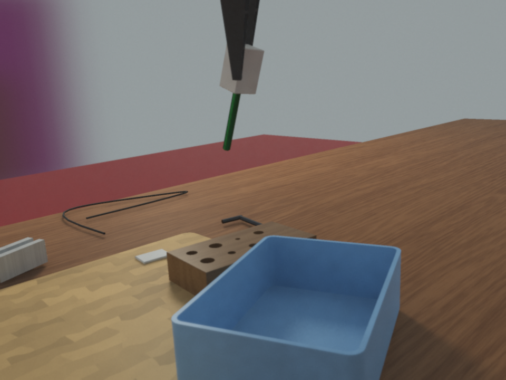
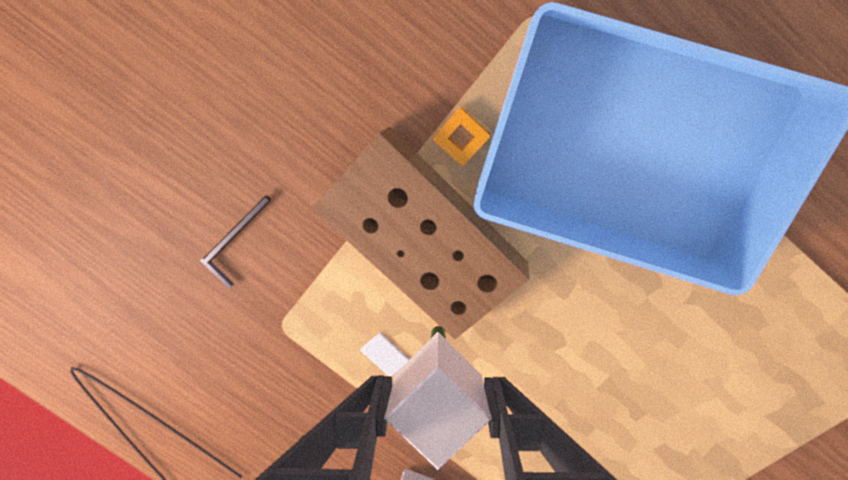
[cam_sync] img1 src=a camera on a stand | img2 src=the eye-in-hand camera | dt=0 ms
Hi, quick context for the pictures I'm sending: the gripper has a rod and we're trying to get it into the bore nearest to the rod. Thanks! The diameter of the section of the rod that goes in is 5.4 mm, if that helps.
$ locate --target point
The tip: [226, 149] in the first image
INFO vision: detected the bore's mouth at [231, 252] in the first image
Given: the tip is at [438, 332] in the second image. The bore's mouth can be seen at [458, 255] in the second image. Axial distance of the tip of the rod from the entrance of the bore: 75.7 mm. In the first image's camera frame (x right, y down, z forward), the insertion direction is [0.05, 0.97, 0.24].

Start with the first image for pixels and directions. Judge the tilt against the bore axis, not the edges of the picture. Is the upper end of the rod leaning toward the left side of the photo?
No
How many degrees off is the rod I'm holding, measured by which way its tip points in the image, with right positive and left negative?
-13°
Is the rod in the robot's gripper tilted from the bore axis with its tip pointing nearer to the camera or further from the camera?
further
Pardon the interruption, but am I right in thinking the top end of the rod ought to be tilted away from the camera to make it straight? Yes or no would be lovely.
Yes
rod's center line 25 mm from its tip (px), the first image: [232, 115]
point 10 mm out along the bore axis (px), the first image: [230, 239]
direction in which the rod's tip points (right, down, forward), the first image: [-0.20, 0.90, 0.39]
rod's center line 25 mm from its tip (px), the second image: [438, 354]
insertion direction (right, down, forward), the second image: [0.15, -0.36, 0.92]
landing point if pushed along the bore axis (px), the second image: [458, 254]
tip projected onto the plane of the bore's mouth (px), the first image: [232, 252]
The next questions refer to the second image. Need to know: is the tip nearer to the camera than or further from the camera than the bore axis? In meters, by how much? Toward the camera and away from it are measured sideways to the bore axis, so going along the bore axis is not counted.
nearer, 0.0008 m
